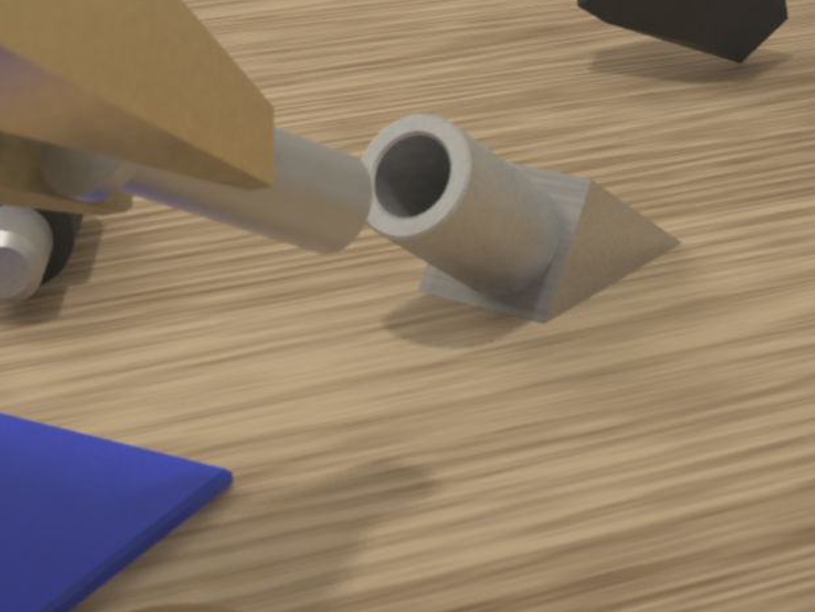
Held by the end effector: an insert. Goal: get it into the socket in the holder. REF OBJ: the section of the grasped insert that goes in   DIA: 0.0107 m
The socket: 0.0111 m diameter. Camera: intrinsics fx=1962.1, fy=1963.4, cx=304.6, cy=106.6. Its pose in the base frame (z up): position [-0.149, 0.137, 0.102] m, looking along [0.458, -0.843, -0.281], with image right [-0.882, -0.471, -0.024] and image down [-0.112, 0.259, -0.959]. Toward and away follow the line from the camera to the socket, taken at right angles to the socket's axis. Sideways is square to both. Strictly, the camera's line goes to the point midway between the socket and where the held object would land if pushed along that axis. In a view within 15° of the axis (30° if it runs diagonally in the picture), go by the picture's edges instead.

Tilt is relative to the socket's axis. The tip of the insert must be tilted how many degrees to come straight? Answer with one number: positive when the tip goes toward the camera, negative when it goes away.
-8°
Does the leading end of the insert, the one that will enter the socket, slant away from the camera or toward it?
toward
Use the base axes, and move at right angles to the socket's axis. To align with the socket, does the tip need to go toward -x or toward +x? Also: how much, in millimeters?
19.3 mm +x
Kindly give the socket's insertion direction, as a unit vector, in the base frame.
[-0.15, -0.81, -0.56]
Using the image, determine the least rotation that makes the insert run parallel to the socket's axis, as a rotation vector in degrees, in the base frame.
[5, -6, 8]
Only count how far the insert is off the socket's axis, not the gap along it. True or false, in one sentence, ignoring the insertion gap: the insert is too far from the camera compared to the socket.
False, it is not too far from the camera.
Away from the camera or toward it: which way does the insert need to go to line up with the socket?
away
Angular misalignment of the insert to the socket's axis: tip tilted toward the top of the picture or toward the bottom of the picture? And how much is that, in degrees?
9 deg up
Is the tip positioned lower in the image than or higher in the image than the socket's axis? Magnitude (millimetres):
7.3 mm lower
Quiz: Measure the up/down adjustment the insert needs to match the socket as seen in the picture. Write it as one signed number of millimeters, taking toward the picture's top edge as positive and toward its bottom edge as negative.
+7.3 mm
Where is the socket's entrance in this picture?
[410, 175]
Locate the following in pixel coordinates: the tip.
[333, 203]
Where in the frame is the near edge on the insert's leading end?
[364, 224]
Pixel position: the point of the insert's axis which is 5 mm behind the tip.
[299, 191]
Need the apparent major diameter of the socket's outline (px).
87
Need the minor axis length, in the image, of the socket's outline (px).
71
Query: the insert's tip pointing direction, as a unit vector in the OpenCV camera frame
[0.69, 0.26, 0.68]
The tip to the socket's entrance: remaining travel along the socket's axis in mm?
42.0 mm
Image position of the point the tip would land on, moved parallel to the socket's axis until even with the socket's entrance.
[517, 312]
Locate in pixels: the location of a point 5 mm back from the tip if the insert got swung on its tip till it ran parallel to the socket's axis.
[307, 188]
